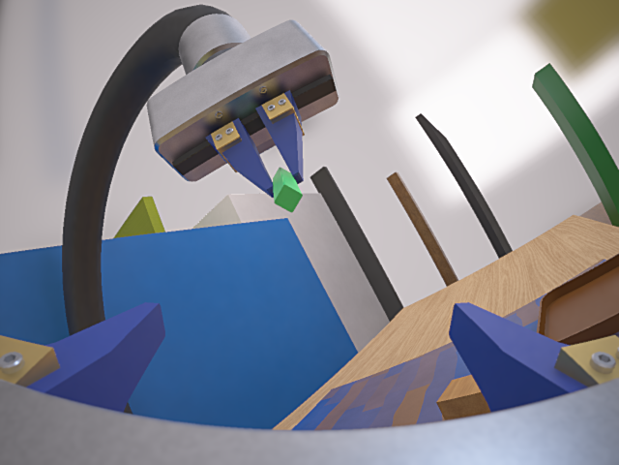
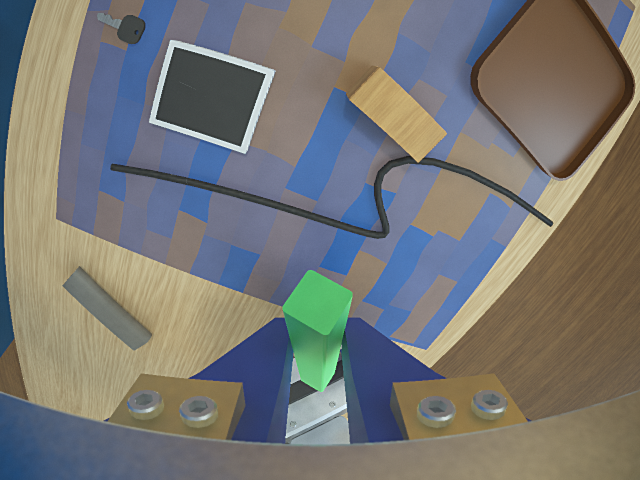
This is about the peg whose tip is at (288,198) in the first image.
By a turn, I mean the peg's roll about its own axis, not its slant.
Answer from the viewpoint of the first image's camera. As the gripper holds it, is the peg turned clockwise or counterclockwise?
Counterclockwise
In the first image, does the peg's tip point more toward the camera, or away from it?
Toward
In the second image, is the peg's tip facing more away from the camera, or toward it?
Away
